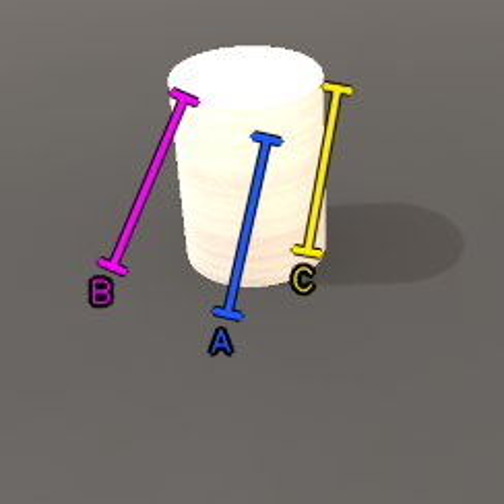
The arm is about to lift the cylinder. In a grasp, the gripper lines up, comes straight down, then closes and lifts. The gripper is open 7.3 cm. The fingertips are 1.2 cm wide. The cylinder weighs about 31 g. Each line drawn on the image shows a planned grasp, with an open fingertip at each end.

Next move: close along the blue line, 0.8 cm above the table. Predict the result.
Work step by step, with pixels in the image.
Open fingertips: [227, 313] and [267, 138]
Way in: clear.
The fingers overlap it by 3.5 cm from their tips.
Width at the pads: 3.1 cm
Once gripped, the pads press on it head-on.
Weight: about 31 g
Center of mass: [251, 164], 0.1 cm horizontally from the middle of where it's gripped
The pads can hold that.
Answer: It's held firmly, and lifts cleanly.
